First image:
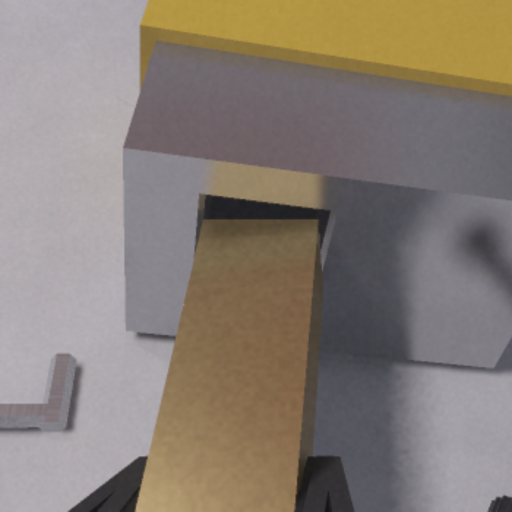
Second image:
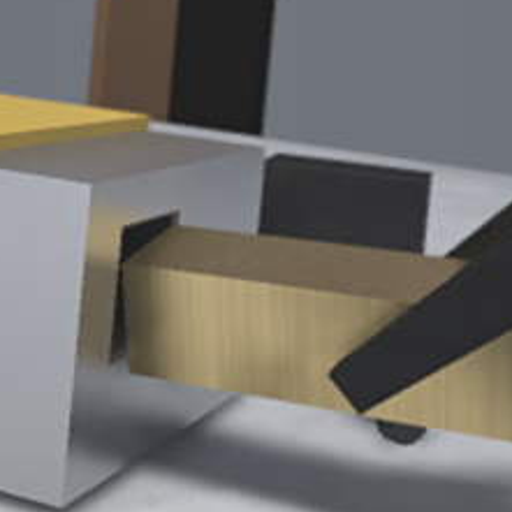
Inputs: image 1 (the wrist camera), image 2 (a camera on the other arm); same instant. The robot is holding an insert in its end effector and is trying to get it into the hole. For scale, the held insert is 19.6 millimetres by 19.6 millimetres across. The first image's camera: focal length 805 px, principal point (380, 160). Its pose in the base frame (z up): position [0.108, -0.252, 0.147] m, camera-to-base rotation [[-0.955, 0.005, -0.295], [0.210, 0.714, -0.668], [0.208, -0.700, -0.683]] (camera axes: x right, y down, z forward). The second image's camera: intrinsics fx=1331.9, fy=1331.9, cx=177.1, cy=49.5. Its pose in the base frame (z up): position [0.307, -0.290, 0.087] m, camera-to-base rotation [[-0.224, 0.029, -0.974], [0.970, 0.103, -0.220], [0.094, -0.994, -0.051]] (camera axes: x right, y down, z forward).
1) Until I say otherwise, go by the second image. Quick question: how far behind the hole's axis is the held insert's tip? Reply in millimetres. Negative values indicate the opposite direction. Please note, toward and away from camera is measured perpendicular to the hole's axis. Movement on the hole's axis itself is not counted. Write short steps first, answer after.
The second image: tip at (152, 296), hole at (145, 284)
The first image: tip at (266, 258), hole at (261, 246)
Let g be the gap along the axis, d the offset away from the second image's camera, and s the offset downward in the second image
s ≈ 1.8 mm
In the second image it looks 1.4 mm out along the axis: 0.91 g + 0.41 d = 1.4
In the first image it looks 1.0 mm across the axis (right is positive): 0.96 d - 0.28 s = 1.0
Solving: g = 0.8 mm, d = 1.6 mm
Final answer: 1.6
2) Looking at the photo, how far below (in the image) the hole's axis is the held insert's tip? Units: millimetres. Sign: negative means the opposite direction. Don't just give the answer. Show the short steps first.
Tip at (152, 296), hole at (145, 284)
Gap along the axis ≈ 0.9 mm
Pushed straight in, it lands at (147, 295)
Its miss has a component of 10.9 px toward the bottom of the picture
Scale that way ≈ 5.91 px/mm
Offset = 10.9 / 5.91 = 1.8 mm
Final answer: 1.8
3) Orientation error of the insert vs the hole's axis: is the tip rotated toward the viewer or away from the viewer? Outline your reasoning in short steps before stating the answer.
If it were straight, the insert would be seen about 66° from end-on
It's seen about 64° from end-on
Its back end leans 66 - 64 = 2° toward the viewer, so its tip points away from the viewer
Final answer: Away
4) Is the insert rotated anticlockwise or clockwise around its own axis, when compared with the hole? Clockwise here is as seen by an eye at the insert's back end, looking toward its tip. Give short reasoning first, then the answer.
Across its tip, its midline runs from (149, 243) to (154, 349)
Matched to the hole, that would run from (154, 240) to (149, 353)
So it's rolled about 12° anticlockwise
Final answer: Anticlockwise
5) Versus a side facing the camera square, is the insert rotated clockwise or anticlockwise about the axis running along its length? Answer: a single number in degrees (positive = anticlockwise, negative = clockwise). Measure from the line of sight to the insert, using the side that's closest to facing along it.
25
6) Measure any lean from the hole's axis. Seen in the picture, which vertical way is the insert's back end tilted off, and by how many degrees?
Up, 3°
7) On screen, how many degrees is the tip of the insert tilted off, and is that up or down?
3°, down
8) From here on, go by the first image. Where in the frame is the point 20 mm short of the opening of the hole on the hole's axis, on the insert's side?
(250, 343)
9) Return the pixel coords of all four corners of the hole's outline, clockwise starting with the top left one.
(204, 198), (331, 214), (312, 288), (198, 275)
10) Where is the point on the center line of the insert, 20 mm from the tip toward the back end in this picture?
(252, 352)
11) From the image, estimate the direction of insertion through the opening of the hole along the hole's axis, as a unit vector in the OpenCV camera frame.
[-0.02, -0.70, 0.71]
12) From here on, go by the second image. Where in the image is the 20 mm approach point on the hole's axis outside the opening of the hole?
(254, 306)
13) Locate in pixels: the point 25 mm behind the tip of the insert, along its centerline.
(287, 317)
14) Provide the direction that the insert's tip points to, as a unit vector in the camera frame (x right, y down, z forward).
[-0.90, -0.05, 0.44]
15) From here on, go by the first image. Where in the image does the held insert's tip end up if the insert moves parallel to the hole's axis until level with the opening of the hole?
(266, 254)
